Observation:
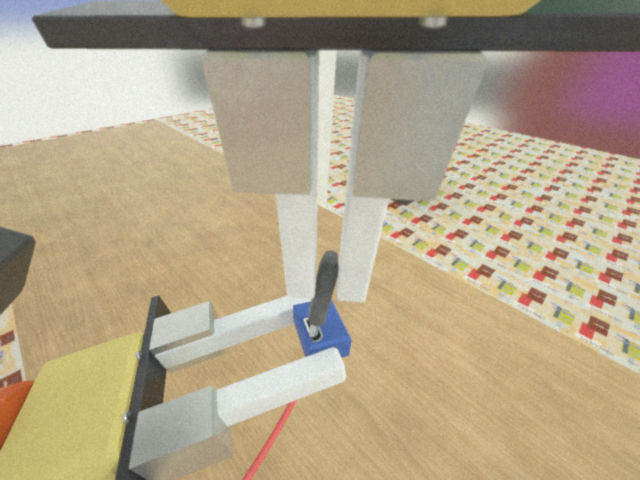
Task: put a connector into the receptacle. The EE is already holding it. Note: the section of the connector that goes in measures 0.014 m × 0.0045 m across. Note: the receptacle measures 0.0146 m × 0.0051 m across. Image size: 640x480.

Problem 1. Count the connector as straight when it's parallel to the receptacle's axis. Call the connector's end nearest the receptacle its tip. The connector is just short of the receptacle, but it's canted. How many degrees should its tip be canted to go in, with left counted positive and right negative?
-9°
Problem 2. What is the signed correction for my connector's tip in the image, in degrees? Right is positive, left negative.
9°
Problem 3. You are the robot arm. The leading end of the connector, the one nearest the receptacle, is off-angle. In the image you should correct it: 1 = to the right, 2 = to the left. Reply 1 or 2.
1
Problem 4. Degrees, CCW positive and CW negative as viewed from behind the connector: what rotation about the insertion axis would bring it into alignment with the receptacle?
22°
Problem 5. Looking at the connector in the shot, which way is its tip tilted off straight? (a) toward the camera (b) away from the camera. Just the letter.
a
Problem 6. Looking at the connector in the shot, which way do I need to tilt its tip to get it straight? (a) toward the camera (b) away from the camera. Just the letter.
b
